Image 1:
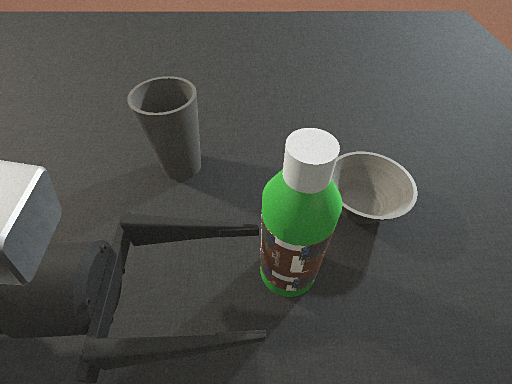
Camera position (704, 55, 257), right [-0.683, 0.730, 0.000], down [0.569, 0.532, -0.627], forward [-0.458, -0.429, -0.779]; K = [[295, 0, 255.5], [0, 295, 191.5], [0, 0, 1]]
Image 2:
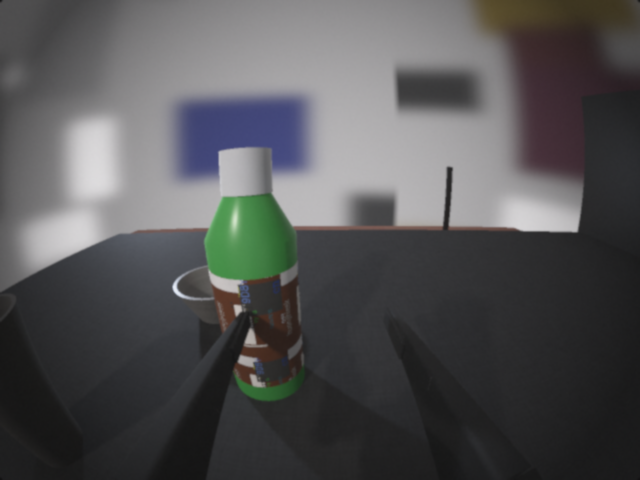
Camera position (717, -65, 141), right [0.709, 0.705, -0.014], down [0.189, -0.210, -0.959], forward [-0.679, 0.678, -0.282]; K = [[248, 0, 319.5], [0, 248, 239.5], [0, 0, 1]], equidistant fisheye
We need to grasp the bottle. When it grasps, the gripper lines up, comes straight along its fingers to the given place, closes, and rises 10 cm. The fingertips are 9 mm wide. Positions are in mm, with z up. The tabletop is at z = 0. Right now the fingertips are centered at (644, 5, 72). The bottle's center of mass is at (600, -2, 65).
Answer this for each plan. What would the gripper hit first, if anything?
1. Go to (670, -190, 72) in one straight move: Nothing
